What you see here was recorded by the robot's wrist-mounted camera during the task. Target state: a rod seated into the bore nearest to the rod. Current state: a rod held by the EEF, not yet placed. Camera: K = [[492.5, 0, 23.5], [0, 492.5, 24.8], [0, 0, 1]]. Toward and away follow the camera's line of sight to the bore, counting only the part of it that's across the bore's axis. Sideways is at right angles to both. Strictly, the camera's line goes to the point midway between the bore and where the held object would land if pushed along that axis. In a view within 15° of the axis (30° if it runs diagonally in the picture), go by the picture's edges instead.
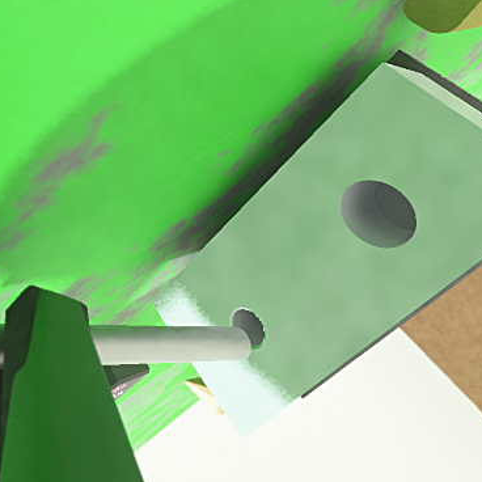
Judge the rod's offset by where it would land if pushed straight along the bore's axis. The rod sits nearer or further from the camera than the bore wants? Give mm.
Nearer, 1.7 mm.
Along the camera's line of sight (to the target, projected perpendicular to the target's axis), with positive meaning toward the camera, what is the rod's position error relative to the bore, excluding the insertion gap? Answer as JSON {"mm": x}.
{"mm": 1.7}
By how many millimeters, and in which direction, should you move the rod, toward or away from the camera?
1.7 mm away from the camera
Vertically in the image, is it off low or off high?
Low
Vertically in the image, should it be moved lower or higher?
Higher
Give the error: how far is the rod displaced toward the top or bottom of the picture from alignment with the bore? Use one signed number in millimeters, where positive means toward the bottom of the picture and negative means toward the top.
+1.1 mm
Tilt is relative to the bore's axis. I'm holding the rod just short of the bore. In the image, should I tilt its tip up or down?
Up
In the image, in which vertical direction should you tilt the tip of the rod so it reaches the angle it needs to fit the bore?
Up
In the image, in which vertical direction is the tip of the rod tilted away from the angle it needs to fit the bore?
Down
